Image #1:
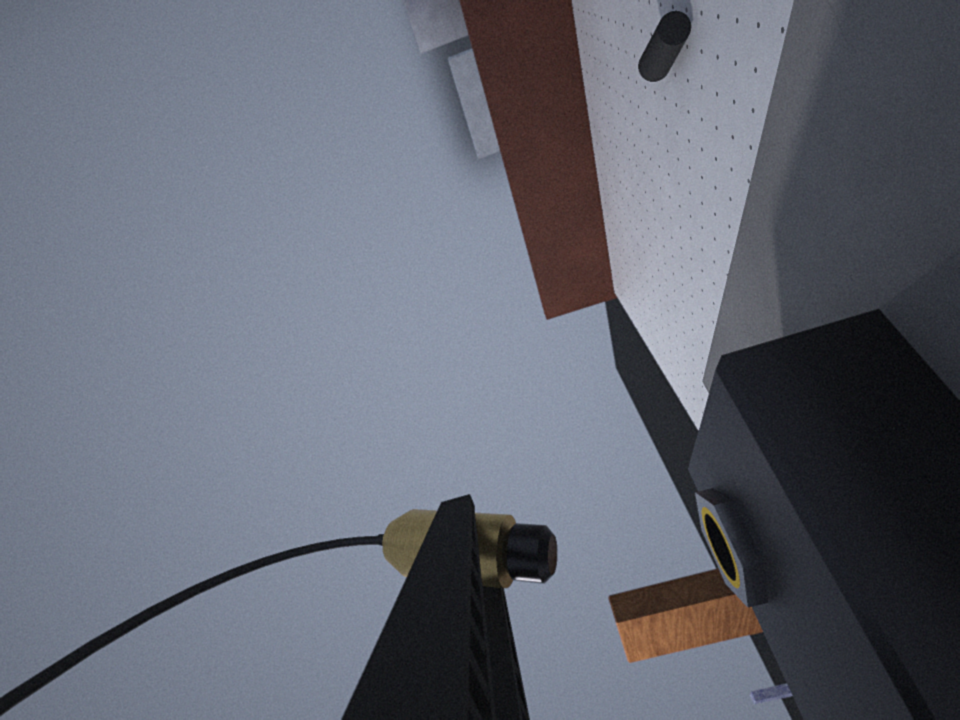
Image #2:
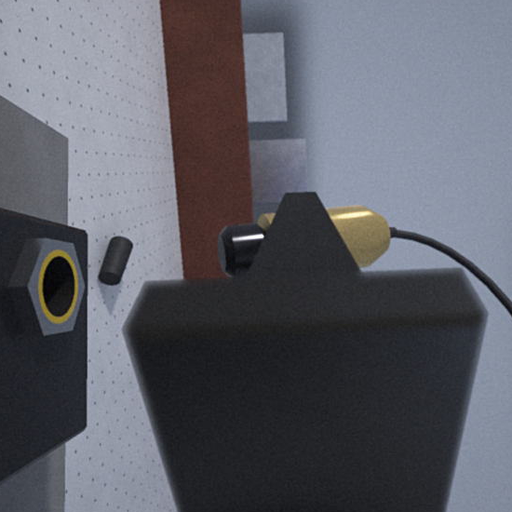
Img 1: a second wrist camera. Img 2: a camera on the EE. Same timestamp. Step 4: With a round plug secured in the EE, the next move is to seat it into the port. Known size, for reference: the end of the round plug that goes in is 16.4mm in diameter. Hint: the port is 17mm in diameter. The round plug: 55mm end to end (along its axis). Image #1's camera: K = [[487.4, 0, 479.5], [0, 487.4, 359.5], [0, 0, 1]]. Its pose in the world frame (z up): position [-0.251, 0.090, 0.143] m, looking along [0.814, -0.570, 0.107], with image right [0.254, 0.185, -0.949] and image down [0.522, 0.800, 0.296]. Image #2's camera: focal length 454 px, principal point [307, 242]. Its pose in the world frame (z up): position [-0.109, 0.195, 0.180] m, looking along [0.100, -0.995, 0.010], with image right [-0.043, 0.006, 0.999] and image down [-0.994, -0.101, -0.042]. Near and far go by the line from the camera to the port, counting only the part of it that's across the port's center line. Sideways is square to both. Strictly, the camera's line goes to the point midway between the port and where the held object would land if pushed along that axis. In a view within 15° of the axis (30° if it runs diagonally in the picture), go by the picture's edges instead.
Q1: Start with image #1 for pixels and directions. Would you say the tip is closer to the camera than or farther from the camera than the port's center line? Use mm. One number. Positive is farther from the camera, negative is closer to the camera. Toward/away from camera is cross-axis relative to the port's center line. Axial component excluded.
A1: 9.9

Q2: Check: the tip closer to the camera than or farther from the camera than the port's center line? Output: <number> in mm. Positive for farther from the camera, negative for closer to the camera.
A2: 9.9

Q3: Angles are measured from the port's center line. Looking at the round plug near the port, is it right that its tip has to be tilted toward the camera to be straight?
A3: No

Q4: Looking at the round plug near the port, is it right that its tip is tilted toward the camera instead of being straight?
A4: Yes

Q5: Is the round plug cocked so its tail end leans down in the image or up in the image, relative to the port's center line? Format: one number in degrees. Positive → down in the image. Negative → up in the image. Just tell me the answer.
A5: -18

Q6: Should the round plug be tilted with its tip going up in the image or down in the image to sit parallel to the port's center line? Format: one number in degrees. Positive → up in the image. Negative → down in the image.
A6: 18

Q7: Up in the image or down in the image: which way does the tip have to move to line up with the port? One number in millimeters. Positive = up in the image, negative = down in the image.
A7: -8.6

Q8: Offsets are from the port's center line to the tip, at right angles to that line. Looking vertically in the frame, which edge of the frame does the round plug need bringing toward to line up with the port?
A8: The bottom edge
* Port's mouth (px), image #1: [719, 546]
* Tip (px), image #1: [553, 554]
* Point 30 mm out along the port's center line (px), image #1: [607, 574]
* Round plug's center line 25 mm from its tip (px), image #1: [475, 547]
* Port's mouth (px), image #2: [59, 286]
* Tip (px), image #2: [221, 253]
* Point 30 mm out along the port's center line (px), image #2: [167, 281]
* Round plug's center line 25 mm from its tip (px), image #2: [298, 244]
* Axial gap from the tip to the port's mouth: 43.4 mm
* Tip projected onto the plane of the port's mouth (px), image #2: [78, 259]
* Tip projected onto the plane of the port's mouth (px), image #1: [699, 516]
